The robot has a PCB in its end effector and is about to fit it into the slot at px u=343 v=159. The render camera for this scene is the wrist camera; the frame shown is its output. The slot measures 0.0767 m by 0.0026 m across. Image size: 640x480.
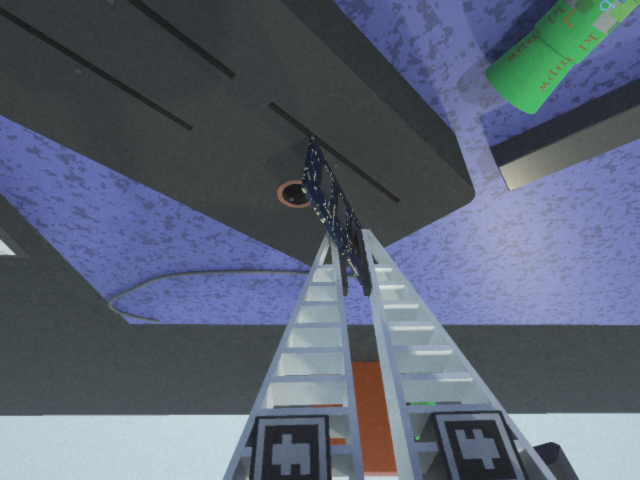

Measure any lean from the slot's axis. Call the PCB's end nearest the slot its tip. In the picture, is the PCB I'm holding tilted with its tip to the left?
No

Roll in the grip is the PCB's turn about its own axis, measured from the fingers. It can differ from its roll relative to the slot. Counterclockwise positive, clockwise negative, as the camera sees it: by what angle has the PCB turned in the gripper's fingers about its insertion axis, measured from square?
27°

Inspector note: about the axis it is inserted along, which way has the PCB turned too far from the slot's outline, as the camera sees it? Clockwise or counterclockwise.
clockwise

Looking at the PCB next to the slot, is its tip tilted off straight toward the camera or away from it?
Its tip is tilted off away from the camera.

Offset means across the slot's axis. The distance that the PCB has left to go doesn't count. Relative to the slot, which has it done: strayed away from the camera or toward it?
away

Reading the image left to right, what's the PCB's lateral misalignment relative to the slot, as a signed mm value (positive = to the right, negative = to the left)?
+1 mm

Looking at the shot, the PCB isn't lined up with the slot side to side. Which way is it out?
Right

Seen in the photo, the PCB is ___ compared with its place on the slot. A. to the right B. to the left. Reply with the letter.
A
